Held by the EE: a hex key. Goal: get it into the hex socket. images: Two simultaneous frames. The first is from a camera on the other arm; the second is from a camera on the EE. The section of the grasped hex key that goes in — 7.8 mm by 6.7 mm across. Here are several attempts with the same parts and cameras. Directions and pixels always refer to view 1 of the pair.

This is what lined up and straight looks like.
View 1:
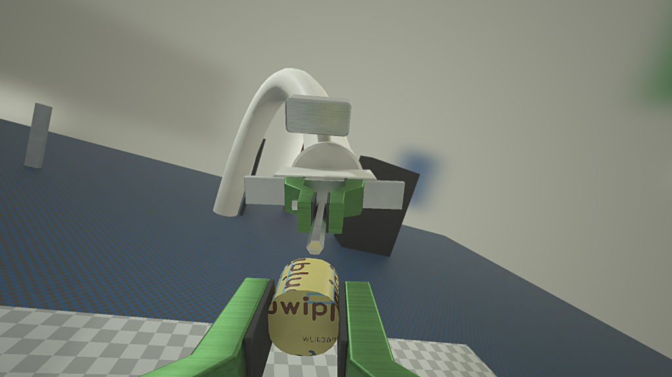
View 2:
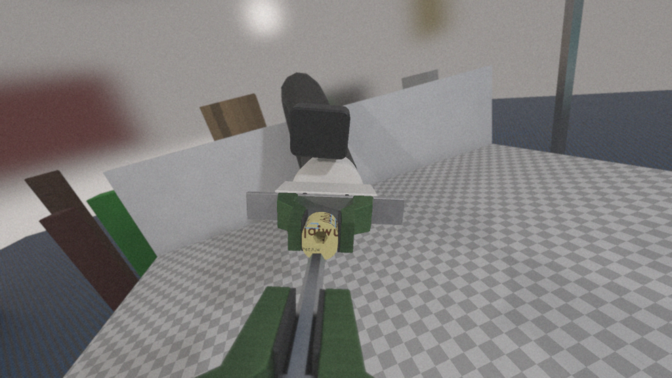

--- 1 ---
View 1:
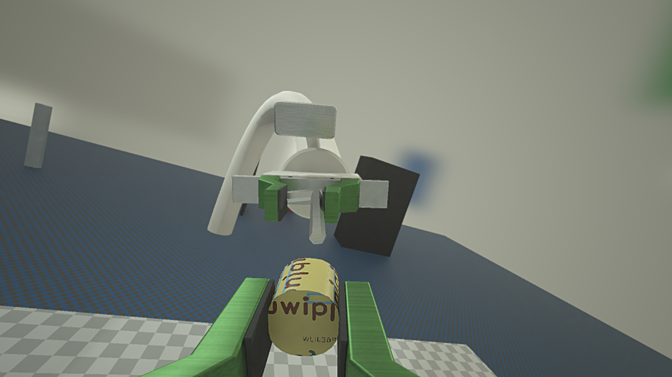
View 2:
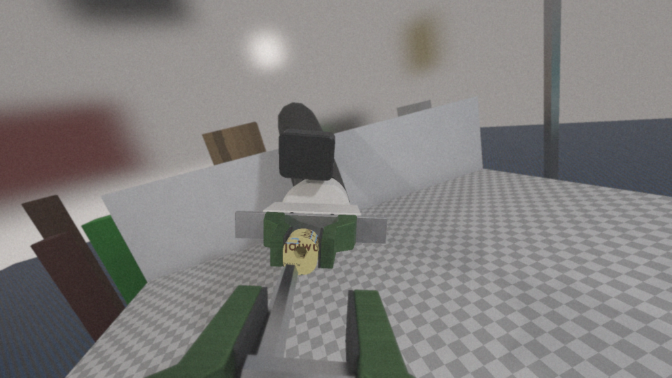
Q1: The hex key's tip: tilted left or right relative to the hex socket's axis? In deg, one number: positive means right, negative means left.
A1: 6
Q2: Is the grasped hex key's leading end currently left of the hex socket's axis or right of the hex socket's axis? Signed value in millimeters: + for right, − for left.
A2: 0.5
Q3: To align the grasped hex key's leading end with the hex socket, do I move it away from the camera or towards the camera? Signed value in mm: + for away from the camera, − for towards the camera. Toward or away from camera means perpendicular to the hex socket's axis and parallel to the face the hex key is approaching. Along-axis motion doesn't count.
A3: 2.5
